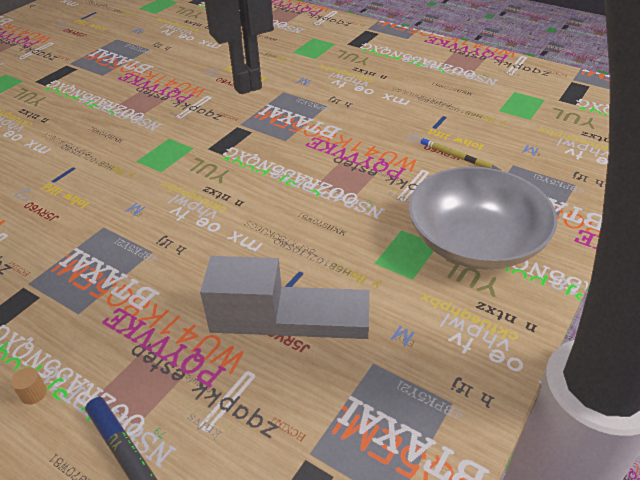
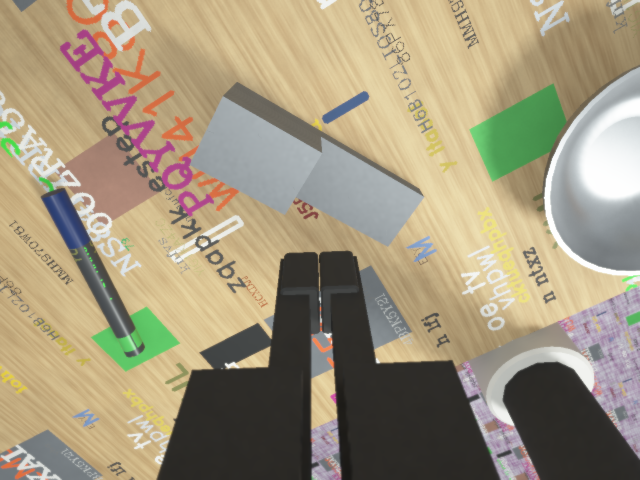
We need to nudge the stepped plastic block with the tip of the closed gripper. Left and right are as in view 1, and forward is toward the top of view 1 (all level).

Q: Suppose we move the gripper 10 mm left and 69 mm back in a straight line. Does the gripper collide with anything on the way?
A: No.
